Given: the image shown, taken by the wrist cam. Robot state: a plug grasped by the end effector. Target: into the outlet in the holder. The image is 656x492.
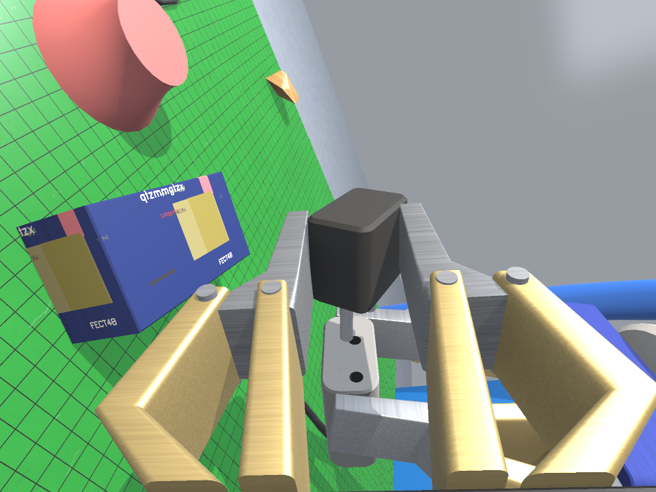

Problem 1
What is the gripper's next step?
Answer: Swing the plug's back end 2 degrees left and 4 degrees toward the camera, pivoting on its tip. Twist it 28 degrees counterclockwise, as seen from its back end. Shift the plug 1.7 mm left and 2.0 mm away from the camera. Then slide it straight in.
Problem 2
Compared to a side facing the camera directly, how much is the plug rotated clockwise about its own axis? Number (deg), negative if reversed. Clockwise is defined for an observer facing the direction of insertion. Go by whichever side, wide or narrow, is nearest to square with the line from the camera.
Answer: 26
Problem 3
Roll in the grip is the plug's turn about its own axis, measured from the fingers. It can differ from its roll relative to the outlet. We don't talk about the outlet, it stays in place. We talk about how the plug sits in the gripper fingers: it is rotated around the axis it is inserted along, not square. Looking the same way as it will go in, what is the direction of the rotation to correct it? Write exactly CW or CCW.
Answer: CCW
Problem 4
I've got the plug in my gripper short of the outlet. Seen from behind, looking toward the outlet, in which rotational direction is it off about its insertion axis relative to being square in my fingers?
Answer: Clockwise
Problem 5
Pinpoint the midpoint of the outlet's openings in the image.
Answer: (355, 357)
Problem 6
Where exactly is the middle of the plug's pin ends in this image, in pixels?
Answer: (358, 323)
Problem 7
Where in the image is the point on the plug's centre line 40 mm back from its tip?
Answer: (360, 220)
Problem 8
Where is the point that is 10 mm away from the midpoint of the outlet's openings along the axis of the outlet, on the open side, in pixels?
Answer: (354, 338)
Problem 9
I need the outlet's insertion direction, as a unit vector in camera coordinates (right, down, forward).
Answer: [0.06, 0.87, 0.50]
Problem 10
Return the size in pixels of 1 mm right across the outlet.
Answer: 2.6
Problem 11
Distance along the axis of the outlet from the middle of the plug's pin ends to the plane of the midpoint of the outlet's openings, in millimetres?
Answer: 19.0 mm
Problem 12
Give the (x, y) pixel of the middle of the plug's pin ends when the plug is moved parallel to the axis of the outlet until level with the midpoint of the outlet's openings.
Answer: (360, 361)
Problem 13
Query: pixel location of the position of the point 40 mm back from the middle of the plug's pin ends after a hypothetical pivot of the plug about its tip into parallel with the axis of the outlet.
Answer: (355, 223)
